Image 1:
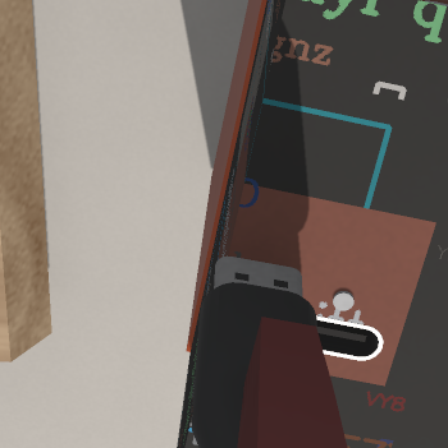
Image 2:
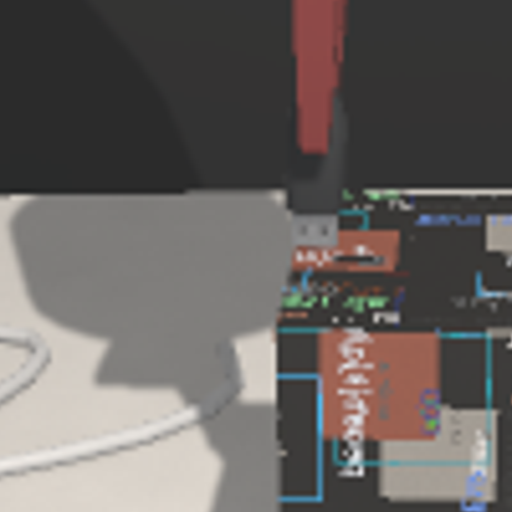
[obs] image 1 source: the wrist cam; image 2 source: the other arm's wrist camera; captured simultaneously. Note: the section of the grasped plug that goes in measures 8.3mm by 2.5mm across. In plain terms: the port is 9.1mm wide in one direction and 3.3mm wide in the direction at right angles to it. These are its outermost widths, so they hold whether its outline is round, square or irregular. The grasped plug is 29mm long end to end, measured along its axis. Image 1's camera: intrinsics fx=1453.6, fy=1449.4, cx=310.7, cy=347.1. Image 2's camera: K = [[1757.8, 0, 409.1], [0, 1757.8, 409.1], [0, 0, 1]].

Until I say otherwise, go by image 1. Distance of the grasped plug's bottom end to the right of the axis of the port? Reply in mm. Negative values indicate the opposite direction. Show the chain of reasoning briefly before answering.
Tip at (258, 271), port at (332, 337)
Gap along the axis ≈ 0.3 mm
Pushed straight in, it lands at (258, 269)
Its miss has a component of 76.2 px to the left
Scale that way ≈ 10.44 px/mm
Offset = 76.2 / 10.44 = 7.3 mm
So: -7.3
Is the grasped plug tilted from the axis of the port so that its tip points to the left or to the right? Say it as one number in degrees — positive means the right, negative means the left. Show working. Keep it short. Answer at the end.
Tip at (258, 271)
10 mm back along its center line: (257, 333)
If it were straight, that would be at (254, 329)
The difference has a component of 3.7 px to the right
At about 11.29 px/mm, that's 3.7 / 11.29 = 0.3 mm
Its rear end leans asin(0.3 / 10) = 2° that way, so its tip points to the left
So: -2
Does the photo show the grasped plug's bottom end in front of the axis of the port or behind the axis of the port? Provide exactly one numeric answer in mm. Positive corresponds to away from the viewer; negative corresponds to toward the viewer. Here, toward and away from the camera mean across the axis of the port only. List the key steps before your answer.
Image 1: tip at (258, 271), port at (332, 337)
Image 2: tip at (313, 245), port at (359, 260)
Let g be the gap along the axis, d the offset away from image 1's camera, and s the offset to the right in image 1
s ≈ -7.3 mm
In image 1 it looks -6.3 mm out along the axis: 0.56 g + 0.83 d + 0.04 s = -6.3
In image 2 it looks 2.7 mm out along the axis: 0.93 g - 0.37 d + 0.05 s = 2.7
Solving: g = 0.3 mm, d = -7.5 mm
So: -7.5
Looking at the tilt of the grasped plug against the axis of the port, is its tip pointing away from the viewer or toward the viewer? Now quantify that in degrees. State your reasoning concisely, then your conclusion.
Tip at (258, 271)
10 mm back along its center line: (257, 333)
If it were straight, that would be at (254, 329)
The difference has a component of 4.0 px away from the viewer
At about 9.36 px/mm, that's 4.0 / 9.36 = 0.4 mm
Its rear end leans asin(0.4 / 10) = 2° that way, so its tip points toward the viewer
So: Toward, 2°
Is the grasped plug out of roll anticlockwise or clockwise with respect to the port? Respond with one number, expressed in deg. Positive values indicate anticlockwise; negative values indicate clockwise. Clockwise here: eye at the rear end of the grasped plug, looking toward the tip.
0
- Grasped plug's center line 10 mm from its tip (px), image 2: (315, 192)
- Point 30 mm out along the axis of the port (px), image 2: (359, 94)
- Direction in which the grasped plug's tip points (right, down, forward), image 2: [-0.05, 0.87, 0.49]
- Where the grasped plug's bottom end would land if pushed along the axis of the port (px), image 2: (313, 246)
